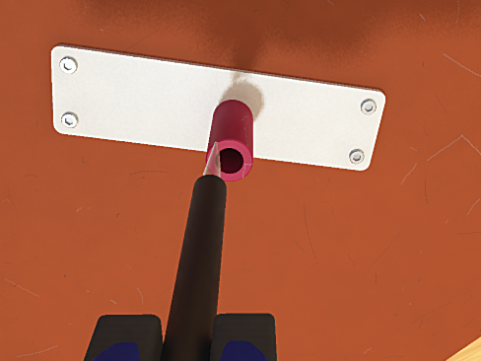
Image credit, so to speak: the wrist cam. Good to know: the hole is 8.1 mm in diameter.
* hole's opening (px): [229, 161]
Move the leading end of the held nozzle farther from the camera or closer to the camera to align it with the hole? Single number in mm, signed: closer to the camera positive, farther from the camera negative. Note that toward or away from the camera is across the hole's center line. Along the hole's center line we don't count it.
-5.7
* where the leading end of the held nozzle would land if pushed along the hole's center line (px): [216, 140]
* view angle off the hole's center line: 25 degrees
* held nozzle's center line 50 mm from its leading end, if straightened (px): [202, 241]
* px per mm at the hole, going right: 3.5
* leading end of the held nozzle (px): [216, 143]
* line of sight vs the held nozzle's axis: 23 degrees
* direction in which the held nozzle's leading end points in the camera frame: [-0.06, -0.48, 0.87]
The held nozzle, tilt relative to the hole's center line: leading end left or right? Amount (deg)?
0 degrees
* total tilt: 0 degrees
